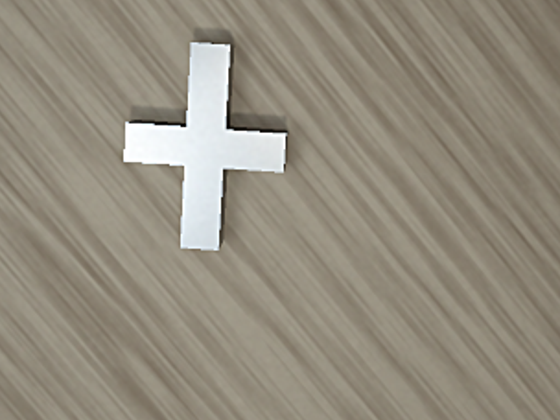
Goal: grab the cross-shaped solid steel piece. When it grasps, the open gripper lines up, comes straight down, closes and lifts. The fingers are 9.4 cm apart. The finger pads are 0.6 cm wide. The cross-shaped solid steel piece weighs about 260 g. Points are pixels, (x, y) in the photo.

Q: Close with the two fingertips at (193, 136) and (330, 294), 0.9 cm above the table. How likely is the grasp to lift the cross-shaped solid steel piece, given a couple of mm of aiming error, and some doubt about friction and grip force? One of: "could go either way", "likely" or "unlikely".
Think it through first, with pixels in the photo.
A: Way in: a finger hits the cross-shaped solid steel piece at (175, 131).
Answer: unlikely
